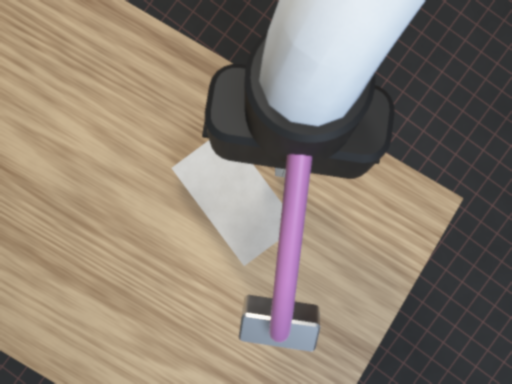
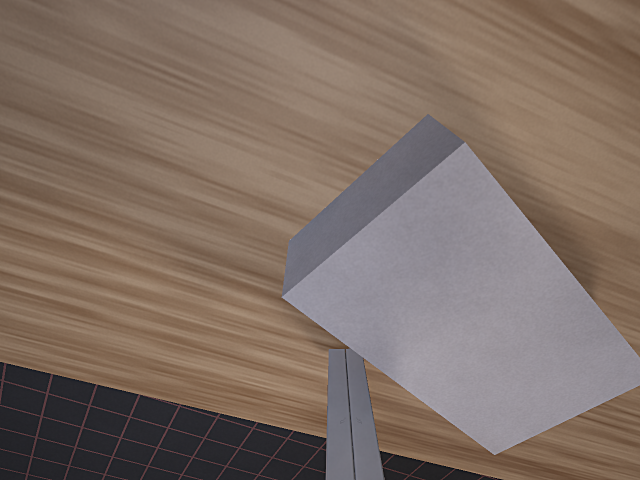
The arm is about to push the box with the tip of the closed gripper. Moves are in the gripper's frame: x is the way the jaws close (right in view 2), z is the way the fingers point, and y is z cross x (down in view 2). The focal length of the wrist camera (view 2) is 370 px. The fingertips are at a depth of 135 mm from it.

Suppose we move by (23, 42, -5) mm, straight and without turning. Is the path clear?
Yes.
